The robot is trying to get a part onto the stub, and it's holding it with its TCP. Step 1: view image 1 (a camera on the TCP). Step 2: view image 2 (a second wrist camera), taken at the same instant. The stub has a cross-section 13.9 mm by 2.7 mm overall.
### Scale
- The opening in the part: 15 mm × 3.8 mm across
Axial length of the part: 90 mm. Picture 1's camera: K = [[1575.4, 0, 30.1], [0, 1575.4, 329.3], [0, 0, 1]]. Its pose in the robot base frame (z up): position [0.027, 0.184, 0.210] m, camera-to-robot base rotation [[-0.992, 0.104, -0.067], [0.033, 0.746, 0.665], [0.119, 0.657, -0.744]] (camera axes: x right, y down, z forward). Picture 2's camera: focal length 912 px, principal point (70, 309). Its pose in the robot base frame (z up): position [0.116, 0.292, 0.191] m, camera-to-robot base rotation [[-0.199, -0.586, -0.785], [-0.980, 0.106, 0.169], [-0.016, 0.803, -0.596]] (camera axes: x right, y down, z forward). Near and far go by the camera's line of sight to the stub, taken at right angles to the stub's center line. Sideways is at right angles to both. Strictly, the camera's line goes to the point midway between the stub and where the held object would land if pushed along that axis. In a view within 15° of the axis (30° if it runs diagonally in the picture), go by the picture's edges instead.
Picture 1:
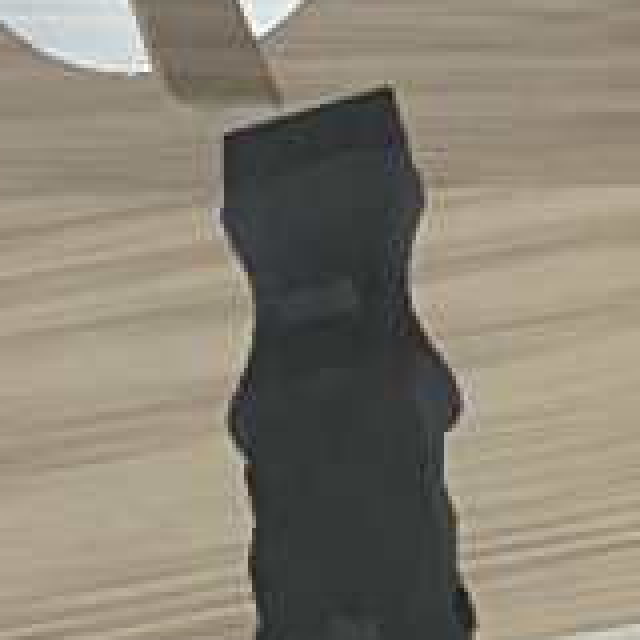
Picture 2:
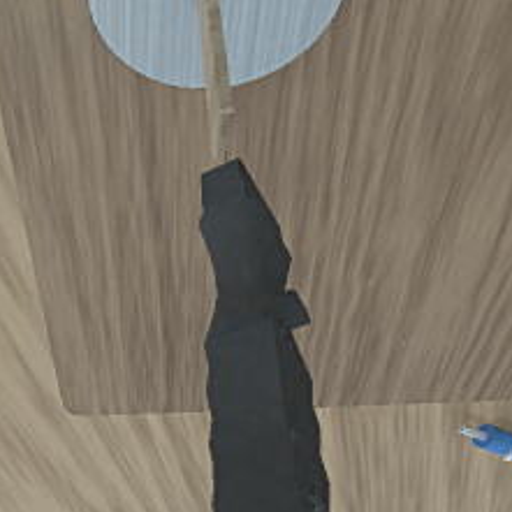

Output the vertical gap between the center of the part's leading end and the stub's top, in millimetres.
10 mm
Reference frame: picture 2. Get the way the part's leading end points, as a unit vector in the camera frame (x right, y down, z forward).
[0.07, -0.68, 0.73]
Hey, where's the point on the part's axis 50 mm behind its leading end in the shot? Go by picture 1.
(348, 463)
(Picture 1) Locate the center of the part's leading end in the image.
(314, 137)
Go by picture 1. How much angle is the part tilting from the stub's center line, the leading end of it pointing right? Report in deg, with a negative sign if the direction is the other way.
11
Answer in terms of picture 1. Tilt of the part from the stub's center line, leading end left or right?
Right
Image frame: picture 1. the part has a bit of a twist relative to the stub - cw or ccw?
ccw
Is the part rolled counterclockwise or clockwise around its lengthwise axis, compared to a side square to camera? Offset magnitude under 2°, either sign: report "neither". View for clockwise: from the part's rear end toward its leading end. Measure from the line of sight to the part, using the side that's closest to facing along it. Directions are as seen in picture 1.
Counterclockwise
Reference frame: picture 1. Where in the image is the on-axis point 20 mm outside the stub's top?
(264, 211)
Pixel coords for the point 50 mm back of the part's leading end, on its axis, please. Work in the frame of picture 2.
(262, 390)
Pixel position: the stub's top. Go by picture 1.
(225, 109)
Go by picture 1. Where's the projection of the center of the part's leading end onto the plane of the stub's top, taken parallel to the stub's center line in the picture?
(293, 88)
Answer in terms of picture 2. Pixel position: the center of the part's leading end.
(241, 201)
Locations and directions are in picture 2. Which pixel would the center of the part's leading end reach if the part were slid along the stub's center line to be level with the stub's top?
(236, 165)
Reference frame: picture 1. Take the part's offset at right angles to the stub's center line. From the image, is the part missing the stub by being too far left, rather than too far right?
No
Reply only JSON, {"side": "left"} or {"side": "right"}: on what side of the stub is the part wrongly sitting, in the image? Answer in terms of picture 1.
{"side": "right"}
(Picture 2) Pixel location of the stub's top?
(223, 137)
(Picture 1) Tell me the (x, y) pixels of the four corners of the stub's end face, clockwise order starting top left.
(172, 99), (282, 103), (278, 120), (168, 116)
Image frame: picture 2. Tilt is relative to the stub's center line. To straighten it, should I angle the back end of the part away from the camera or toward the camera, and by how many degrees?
Away from the camera, 11 degrees
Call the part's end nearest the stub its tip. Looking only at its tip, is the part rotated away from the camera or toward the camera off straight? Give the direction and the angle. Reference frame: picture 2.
Away from the camera, 11°
